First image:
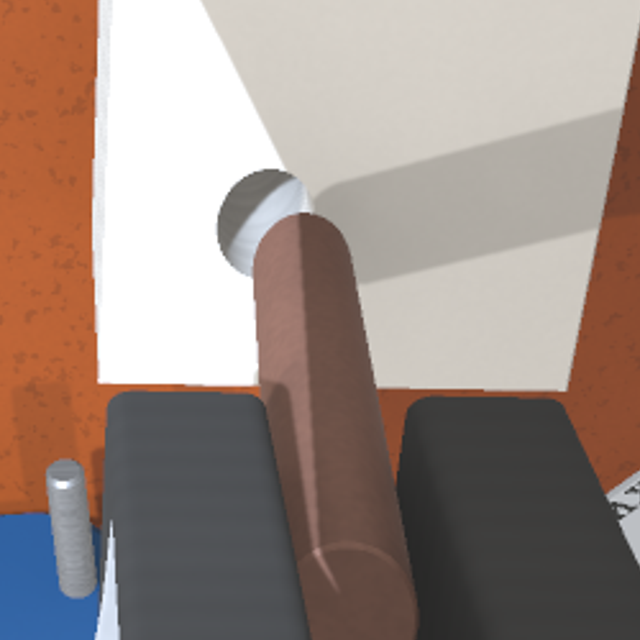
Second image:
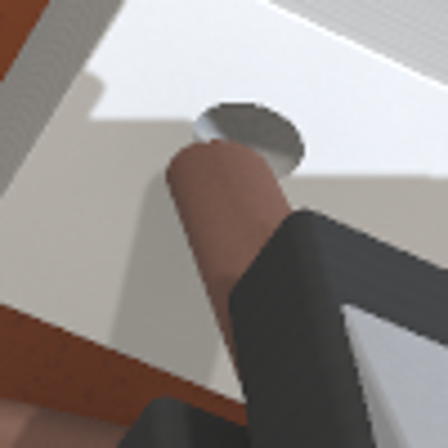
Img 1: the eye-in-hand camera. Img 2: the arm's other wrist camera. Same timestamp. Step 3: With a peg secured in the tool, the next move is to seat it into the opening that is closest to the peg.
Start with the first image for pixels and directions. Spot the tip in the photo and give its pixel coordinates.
(302, 269)
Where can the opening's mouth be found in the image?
(266, 224)
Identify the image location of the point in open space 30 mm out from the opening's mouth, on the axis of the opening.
(324, 470)
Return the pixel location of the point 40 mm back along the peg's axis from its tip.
(344, 606)
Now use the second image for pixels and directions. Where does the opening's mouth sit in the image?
(248, 142)
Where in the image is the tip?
(220, 178)
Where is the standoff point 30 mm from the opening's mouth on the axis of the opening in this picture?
(297, 366)
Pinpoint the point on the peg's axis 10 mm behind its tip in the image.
(247, 241)
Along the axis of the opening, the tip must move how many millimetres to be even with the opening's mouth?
4 mm
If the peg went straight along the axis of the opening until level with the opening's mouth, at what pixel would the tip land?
(216, 155)
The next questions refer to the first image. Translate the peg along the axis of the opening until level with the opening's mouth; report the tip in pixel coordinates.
(295, 244)
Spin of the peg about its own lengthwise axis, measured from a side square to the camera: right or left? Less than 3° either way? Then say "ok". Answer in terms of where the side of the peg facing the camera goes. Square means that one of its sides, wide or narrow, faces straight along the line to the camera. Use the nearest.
right
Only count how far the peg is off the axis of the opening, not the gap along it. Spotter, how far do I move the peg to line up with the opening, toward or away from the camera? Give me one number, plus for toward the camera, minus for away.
+3 mm
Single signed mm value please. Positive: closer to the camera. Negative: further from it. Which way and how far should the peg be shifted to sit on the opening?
3
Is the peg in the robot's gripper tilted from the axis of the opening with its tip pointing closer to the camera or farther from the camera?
farther
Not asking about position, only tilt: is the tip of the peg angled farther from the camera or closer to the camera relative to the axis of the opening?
farther
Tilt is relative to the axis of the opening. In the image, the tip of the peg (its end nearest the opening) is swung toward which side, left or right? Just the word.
right
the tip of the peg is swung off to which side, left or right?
right
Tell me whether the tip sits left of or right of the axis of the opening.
right
